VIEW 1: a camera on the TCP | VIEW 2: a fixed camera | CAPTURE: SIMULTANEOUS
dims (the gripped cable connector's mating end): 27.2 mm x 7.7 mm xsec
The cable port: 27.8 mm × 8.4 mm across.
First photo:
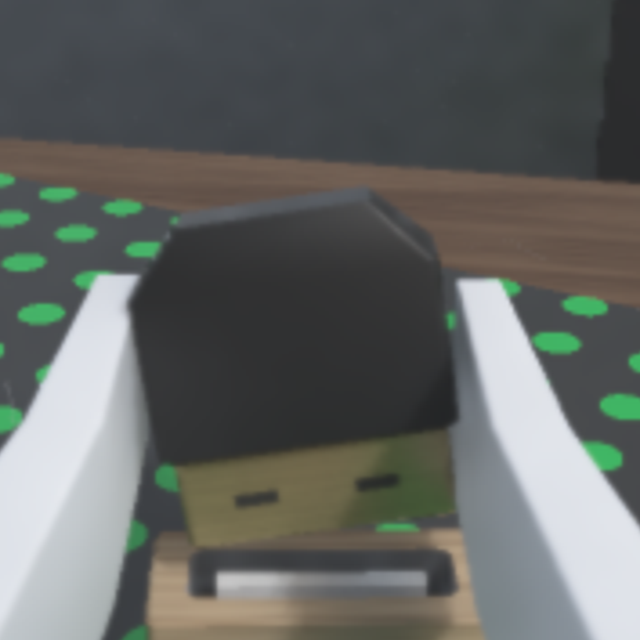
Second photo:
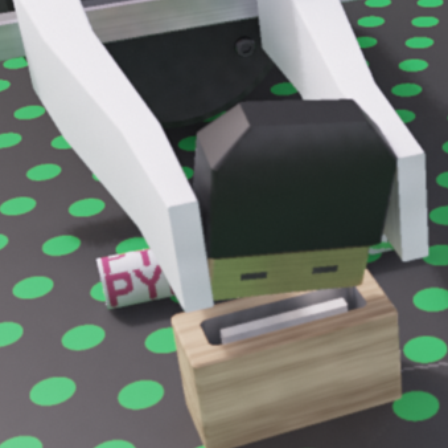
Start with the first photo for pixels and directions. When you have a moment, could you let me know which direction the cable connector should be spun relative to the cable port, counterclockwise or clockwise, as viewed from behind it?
Counterclockwise

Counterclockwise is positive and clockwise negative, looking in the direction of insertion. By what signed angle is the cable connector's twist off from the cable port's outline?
-2°

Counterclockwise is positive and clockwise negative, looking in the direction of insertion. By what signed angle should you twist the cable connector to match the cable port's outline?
+2°

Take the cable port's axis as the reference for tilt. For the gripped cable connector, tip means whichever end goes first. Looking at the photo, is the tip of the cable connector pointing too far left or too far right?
It's pointing too far right.

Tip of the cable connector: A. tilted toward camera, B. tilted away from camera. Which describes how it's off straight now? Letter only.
A

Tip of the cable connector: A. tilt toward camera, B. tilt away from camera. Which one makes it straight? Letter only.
B

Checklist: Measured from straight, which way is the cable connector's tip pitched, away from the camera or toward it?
The tip is pitched 9° toward the camera.
